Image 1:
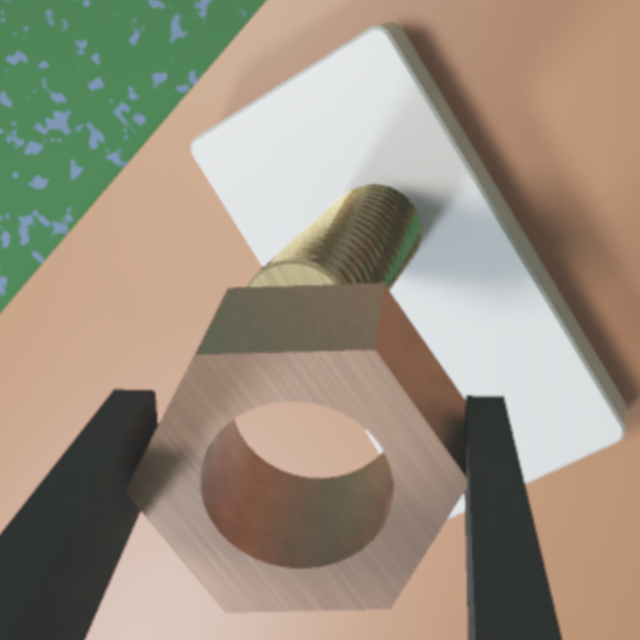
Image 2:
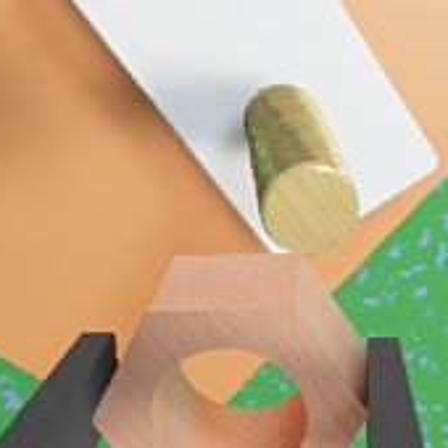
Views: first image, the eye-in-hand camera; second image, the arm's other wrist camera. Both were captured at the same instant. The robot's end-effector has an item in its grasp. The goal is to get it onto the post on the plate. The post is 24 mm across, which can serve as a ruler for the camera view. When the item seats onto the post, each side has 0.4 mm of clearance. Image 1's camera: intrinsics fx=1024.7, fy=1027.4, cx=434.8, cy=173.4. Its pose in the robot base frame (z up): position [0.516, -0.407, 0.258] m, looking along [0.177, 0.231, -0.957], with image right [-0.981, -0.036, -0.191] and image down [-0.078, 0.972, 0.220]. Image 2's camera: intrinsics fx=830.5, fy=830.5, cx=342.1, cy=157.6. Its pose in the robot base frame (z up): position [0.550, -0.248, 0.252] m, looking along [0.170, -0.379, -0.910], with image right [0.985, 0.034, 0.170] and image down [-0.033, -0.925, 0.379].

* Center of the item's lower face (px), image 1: [316, 404]
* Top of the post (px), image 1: [296, 317]
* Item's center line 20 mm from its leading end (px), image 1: [297, 485]
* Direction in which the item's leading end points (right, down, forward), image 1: [0.01, -0.31, 0.95]
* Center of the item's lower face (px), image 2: [245, 350]
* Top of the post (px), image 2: [311, 212]
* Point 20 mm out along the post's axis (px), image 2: [323, 253]
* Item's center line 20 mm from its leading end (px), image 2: [230, 416]
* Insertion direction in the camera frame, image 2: [-0.17, -0.38, 0.91]
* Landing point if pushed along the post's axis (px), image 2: [233, 236]
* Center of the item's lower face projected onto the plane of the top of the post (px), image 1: [387, 301]

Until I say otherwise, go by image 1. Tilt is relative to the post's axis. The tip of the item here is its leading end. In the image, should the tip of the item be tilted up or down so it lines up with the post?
down

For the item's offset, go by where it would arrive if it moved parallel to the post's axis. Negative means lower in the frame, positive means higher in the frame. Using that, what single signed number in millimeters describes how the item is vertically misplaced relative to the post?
+4.6 mm

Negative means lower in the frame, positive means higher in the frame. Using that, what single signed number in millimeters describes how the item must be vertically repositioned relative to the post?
-4.6 mm

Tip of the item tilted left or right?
Left

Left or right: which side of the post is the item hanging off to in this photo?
right

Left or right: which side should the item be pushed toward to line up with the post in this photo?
left

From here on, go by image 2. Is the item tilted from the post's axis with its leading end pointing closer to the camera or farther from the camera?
Farther

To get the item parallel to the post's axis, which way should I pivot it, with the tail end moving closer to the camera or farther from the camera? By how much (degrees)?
Farther, 6°
